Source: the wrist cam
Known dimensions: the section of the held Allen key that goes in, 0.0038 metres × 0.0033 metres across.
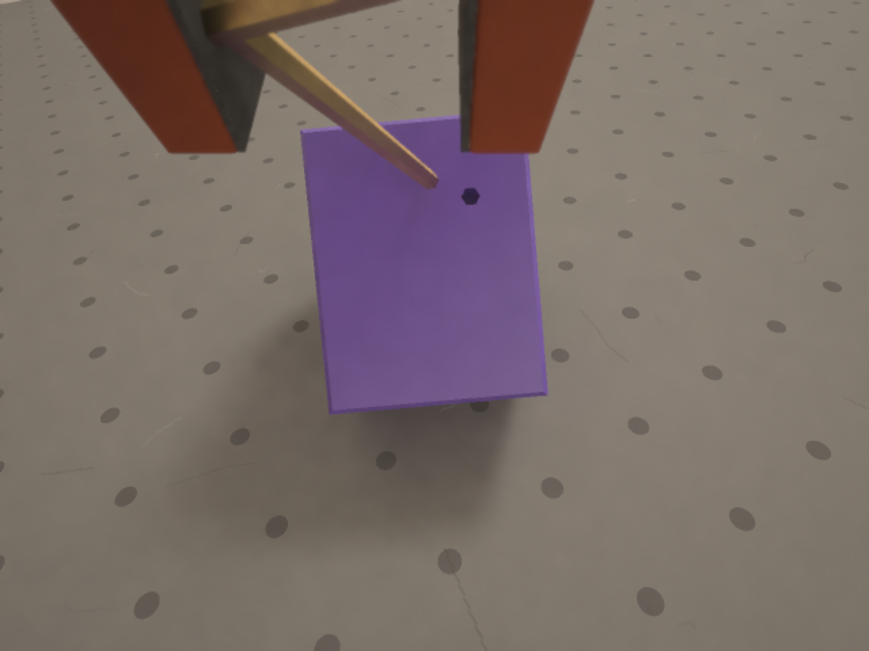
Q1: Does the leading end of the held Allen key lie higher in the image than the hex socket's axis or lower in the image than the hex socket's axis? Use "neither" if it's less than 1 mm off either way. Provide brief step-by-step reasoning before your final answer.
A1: Leading end at [430, 181], hex socket at [470, 196]
Gap along the axis ≈ 0.6 mm
Pushed straight in, it lands at [430, 181]
Its miss has a component of 14.5 px toward the top of the picture
Scale that way ≈ 4.7 px/mm
Offset = 14.5 / 4.7 = 3.1 mm
=> Higher
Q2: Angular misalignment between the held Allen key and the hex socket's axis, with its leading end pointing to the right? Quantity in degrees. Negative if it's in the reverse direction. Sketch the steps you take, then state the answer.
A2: Leading end at [430, 181]
50 mm back along its center line: [306, 82]
If it were straight, that would be at [418, 75]
The difference has a component of 114.2 px to the left
At about 8.75 px/mm, that's 114.2 / 8.75 = 13.1 mm
Its rear end leans asin(13.1 / 50) = 15° that way, so its leading end points to the right
=> +15
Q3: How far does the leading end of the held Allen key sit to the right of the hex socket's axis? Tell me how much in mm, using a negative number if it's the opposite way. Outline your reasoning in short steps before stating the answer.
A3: Leading end at [430, 181], hex socket at [470, 196]
Gap along the axis ≈ 0.6 mm
Pushed straight in, it lands at [430, 181]
Its miss has a component of 39.7 px to the left
Scale that way ≈ 4.65 px/mm
Offset = 39.7 / 4.65 = 8.5 mm
=> -8.5
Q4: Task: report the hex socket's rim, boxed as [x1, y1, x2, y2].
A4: [461, 187, 479, 205]
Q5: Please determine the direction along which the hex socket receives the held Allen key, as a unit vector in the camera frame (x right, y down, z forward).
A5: [0.00, -0.05, 1.00]
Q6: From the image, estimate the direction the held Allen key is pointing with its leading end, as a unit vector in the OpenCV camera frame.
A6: [0.27, -0.05, 0.96]
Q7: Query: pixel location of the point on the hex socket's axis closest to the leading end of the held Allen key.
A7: [470, 195]
